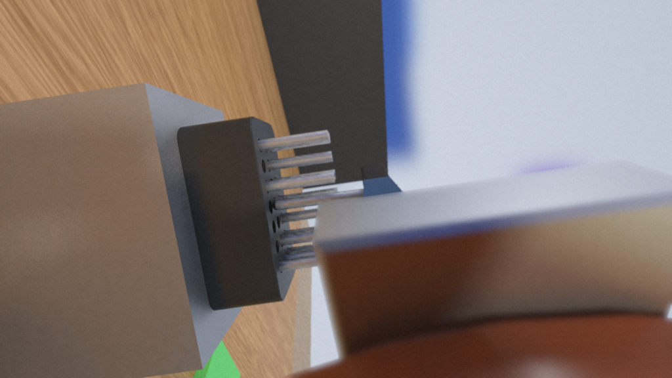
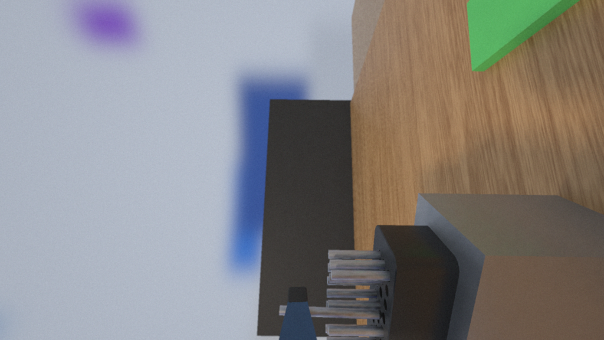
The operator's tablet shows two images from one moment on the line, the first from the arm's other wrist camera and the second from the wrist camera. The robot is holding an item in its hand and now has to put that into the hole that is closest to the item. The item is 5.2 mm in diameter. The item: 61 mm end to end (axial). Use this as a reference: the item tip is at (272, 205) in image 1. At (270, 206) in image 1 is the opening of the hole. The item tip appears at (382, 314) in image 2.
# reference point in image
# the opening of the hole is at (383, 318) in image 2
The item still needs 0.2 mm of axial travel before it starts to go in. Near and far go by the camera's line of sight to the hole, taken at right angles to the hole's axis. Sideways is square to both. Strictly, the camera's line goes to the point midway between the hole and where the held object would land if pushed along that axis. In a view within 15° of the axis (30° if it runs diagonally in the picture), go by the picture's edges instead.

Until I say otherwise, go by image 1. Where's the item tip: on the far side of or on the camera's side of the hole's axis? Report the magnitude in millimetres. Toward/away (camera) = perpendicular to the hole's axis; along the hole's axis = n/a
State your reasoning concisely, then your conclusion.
Image 1: leading end at (272, 205), hole at (270, 206)
Image 2: leading end at (382, 314), hole at (383, 318)
Let g be the gap along the axis, d the offset away from image 1's camera, and s the offset downward in image 1
s ≈ -0.5 mm
In image 1 it looks 0.8 mm out along the axis: 0.97 g + 0.25 d = 0.8
In image 2 it looks -1.8 mm across the axis (down is positive): -0.8 d - 0.6 s = -1.8
Solving: g = 0.1 mm, d = 2.6 mm
So: far side, 2.6 mm

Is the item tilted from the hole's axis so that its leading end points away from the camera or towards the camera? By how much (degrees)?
towards, 1°

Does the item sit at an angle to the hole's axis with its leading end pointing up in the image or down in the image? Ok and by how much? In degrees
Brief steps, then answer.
Leading end at (272, 205)
30 mm back along its center line: (334, 197)
If it were straight, that would be at (334, 196)
The difference has a component of 1.0 px down in the image
At about 2.08 px/mm, that's 1.0 / 2.08 = 0.5 mm
Its tail end leans asin(0.5 / 30) = 1° that way, so its leading end points up in the image
So: up, 1°

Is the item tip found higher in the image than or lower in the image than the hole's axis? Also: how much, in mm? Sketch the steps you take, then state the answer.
Leading end at (272, 205), hole at (270, 206)
Gap along the axis ≈ 0.2 mm
Pushed straight in, it lands at (272, 205)
Its miss has a component of 1.0 px up in the image
Scale that way ≈ 2.1 px/mm
Offset = 1.0 / 2.1 = 0.5 mm
So: higher, 0.5 mm
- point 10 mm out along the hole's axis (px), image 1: (291, 203)
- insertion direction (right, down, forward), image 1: [-0.99, 0.14, 0.01]
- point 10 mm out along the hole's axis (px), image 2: (366, 317)
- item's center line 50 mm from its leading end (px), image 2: (298, 310)
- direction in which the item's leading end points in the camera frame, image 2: [1.00, 0.04, -0.01]
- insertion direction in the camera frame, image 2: [1.00, 0.01, 0.00]
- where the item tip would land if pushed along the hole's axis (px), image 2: (382, 314)
